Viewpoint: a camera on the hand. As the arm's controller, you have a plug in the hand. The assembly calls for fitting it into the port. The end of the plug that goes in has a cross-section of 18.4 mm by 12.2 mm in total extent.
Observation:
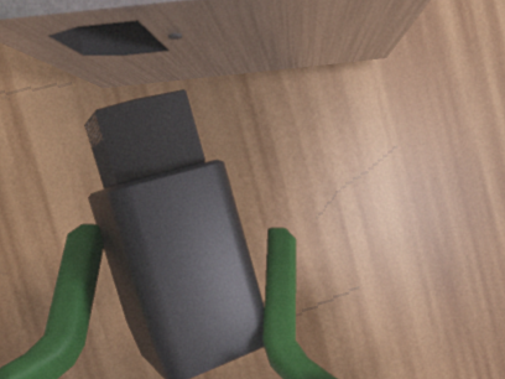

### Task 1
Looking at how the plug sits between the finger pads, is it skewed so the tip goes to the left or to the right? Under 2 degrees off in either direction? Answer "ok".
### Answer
left

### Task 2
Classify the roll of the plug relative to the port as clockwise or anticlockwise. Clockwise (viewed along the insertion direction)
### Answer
clockwise

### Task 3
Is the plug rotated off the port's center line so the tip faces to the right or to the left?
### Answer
left

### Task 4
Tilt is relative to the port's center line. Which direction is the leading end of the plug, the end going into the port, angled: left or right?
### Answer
left

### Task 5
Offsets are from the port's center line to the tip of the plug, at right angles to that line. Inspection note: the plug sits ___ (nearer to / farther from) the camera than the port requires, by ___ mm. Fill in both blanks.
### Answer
Farther from, 1.2 mm

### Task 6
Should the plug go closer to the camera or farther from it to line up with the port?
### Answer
Closer

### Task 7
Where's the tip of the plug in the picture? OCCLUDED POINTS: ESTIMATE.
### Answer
(130, 108)

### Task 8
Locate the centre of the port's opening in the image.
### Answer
(111, 41)

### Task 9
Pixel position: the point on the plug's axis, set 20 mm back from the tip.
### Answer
(168, 236)

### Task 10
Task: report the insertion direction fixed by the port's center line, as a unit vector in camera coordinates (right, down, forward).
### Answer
[-0.11, -0.99, -0.08]

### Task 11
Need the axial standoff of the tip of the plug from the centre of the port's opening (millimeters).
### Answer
9.6

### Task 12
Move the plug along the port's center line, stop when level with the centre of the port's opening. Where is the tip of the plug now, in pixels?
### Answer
(122, 43)

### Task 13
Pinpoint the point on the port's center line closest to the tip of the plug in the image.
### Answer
(119, 108)
